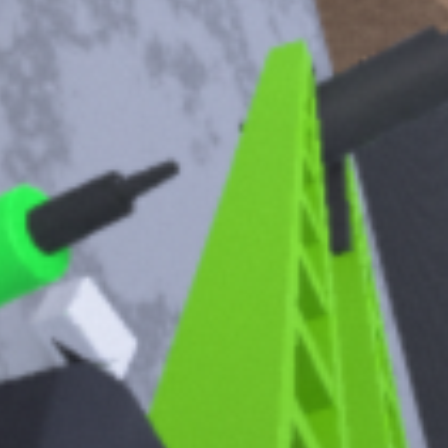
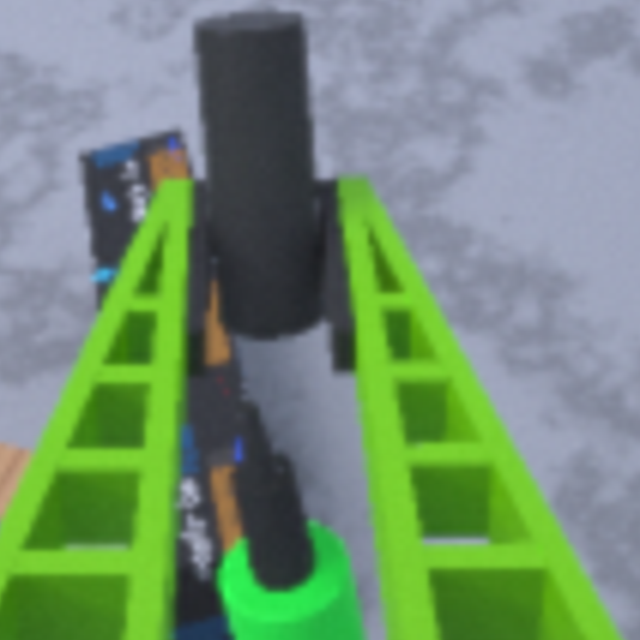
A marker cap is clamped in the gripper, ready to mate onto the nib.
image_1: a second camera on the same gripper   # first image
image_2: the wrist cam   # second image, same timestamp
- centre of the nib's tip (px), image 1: (175, 166)
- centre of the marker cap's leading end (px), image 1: (255, 158)
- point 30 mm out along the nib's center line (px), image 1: (356, 79)
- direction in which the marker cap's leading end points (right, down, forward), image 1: [-0.89, 0.45, -0.04]
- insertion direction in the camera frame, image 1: [-0.87, 0.44, 0.21]
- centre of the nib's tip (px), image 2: (246, 406)
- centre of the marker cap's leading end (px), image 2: (272, 319)
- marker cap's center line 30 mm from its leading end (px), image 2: (250, 42)
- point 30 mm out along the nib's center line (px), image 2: (191, 172)
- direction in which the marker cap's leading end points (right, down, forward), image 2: [0.08, 0.98, 0.21]
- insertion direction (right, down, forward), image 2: [0.18, 0.89, 0.42]
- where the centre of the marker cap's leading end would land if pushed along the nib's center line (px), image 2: (289, 397)
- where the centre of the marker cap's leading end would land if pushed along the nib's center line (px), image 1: (193, 188)
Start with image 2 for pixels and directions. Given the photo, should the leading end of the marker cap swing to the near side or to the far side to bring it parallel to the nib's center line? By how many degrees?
far side, 13 degrees
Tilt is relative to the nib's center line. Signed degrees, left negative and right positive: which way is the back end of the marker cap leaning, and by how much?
+7°
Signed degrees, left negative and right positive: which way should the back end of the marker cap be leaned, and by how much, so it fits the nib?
-7°
